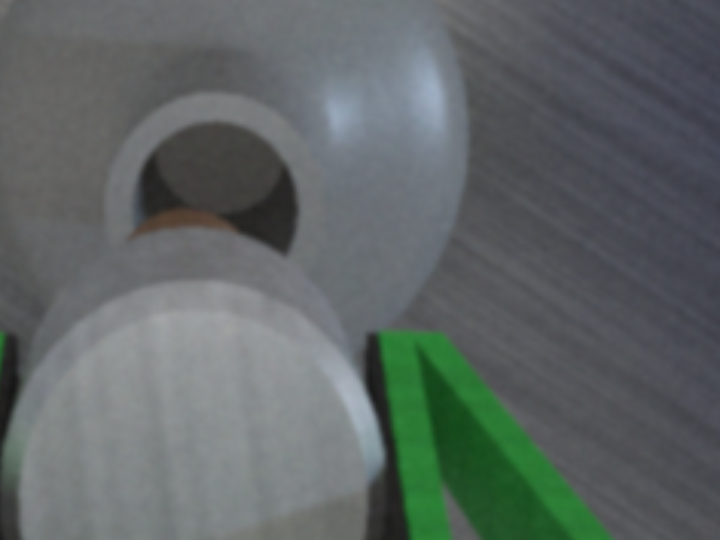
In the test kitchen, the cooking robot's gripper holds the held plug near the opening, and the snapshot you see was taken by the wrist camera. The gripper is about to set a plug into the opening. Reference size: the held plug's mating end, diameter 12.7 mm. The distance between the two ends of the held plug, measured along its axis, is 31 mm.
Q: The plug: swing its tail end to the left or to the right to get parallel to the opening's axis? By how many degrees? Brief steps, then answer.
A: Tip at [184, 289]
30 mm back along its center line: [193, 487]
If it were straight, that would be at [159, 469]
The difference has a component of 34.5 px to the right
At about 21.85 px/mm, that's 34.5 / 21.85 = 1.6 mm
Its tail end leans asin(1.6 / 30) = 3° that way, so its tip points to the left
Answer: 3 degrees left

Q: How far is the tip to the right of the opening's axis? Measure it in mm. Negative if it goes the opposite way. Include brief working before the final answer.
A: Tip at [184, 289], opening at [215, 208]
Gap along the axis ≈ 21.6 mm
Pushed straight in, it lands at [195, 214]
Its miss has a component of 19.6 px to the left
Scale that way ≈ 12.51 px/mm
Offset = 19.6 / 12.51 = 1.6 mm
Answer: -1.6

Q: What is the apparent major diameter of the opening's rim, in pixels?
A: 178

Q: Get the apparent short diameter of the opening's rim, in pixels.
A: 165

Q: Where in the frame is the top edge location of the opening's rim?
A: [215, 121]

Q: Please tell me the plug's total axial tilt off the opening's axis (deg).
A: 3
